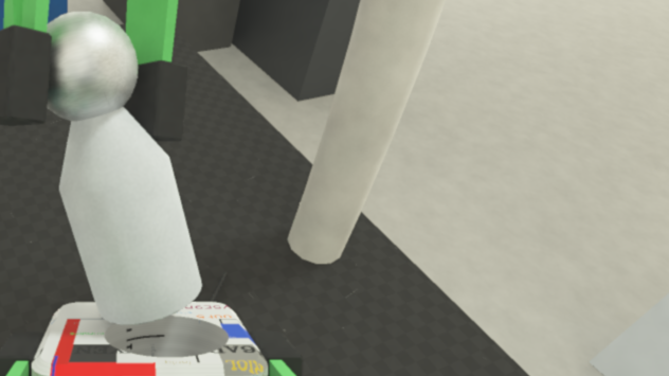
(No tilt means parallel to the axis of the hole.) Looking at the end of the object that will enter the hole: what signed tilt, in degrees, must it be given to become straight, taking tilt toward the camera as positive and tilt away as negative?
12°
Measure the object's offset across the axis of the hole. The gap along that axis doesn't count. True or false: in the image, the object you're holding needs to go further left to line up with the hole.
False
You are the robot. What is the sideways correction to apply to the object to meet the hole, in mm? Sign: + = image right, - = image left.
+3.9 mm
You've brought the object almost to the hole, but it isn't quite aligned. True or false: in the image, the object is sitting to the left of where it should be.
True
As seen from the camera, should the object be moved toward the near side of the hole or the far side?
near
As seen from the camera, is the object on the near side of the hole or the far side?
far
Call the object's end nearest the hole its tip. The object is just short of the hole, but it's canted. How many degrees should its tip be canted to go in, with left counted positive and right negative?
+15°
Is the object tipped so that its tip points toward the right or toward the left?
Its tip points toward the right.
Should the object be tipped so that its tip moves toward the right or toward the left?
Its tip should move toward the left.
